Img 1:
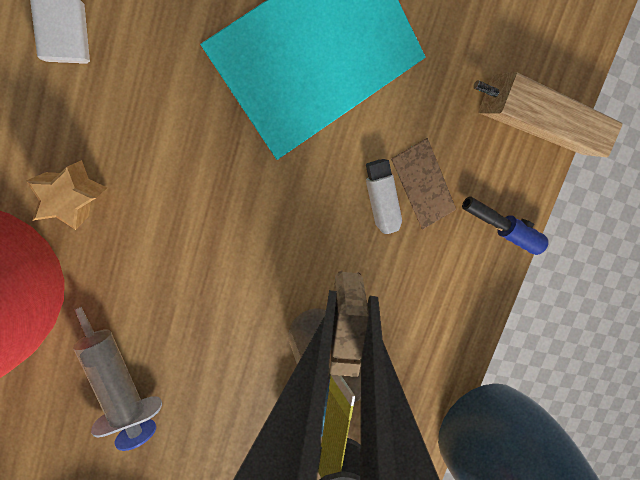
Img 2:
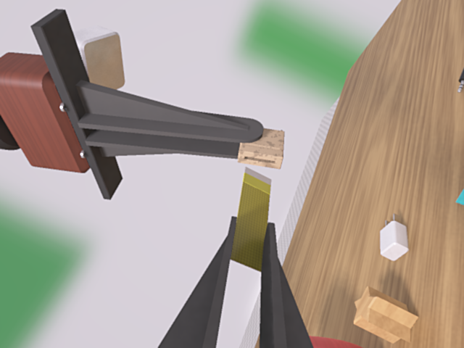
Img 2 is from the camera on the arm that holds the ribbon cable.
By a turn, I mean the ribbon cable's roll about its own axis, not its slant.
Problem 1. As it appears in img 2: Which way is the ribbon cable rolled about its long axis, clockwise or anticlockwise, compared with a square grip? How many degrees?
Clockwise, 24°

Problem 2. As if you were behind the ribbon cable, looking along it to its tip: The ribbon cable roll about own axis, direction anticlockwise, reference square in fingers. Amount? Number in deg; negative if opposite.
-24

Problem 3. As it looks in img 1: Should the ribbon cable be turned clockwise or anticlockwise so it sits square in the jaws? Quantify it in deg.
Clockwise, 24°

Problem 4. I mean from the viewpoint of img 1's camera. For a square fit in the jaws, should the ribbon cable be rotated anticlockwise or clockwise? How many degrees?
Clockwise, 24°
